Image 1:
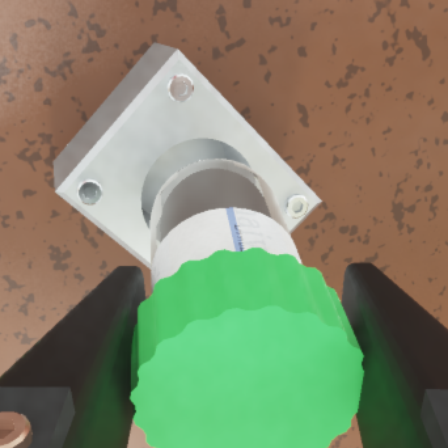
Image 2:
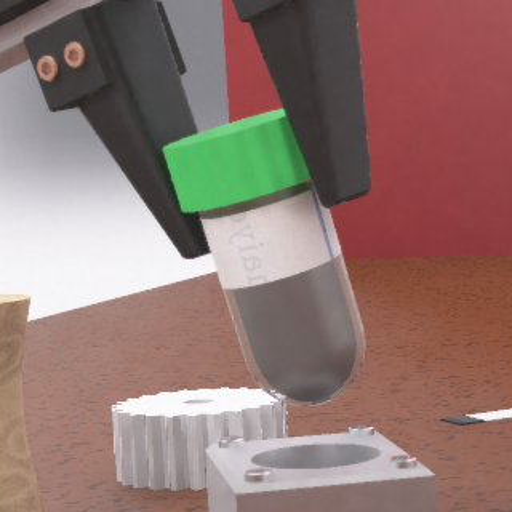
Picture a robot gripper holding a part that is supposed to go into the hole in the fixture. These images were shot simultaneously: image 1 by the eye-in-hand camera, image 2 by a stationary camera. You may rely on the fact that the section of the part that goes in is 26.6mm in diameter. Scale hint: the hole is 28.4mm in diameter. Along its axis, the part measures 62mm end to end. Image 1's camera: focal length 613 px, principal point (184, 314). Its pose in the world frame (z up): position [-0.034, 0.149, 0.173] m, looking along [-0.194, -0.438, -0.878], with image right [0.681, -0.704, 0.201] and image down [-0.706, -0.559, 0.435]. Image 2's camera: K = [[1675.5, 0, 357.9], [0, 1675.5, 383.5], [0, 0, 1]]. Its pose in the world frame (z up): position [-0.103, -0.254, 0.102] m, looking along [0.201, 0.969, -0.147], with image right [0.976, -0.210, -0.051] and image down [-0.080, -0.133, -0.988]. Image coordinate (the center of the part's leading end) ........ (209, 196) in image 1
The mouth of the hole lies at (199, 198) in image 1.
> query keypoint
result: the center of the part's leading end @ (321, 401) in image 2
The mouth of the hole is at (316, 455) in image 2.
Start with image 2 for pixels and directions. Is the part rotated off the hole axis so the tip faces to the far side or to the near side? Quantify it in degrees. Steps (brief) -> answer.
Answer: If it were straight, the part would be seen about 81° from end-on
It's seen about 77° from end-on
Its tail end leans 81 - 77 = 4° to the near side, so its tip points to the far side
=> Far side, 4°

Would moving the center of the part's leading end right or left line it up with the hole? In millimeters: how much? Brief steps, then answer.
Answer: Tip at (321, 401), hole at (316, 455)
Gap along the axis ≈ 11.3 mm
Pushed straight in, it lands at (324, 452)
Its miss has a component of 8.5 px right
Scale that way ≈ 4.59 px/mm
Offset = 8.5 / 4.59 = 1.9 mm
=> Left, 1.9 mm

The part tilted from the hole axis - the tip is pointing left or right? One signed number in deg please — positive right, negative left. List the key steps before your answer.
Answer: Tip at (321, 401)
50 mm back along its center line: (255, 181)
If it were straight, that would be at (308, 170)
The difference has a component of 54.1 px left
At about 4.71 px/mm, that's 54.1 / 4.71 = 11.5 mm
Its tail end leans asin(11.5 / 50) = 13° that way, so its tip points right
=> 13

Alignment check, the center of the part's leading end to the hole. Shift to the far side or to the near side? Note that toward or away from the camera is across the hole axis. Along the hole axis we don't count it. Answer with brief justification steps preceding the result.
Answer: Image 2: tip at (321, 401), hole at (316, 455)
Image 1: tip at (209, 196), hole at (199, 198)
Let g be the gap along the axis, d the offset away from image 2's camera, and s the offset to the right in image 2
s ≈ 1.9 mm
In image 2 it looks 11.8 mm out along the axis: 0.98 g + 0.19 d = 11.8
In image 1 it looks 0.9 mm out along the axis: 0.35 g - 0.94 d + 0.05 s = 0.9
Solving: g = 11.4 mm, d = 3.4 mm
=> Near side
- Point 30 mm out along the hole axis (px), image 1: (234, 240)
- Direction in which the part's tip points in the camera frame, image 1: [-0.06, -0.61, 0.79]
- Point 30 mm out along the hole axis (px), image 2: (308, 318)
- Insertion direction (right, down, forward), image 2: [0.05, 0.99, 0.15]
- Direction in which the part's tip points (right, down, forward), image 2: [0.28, 0.93, 0.23]
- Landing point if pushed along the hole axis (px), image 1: (198, 183)

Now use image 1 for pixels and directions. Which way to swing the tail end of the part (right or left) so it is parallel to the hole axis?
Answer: Right

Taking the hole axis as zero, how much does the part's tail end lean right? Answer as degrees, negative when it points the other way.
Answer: -8
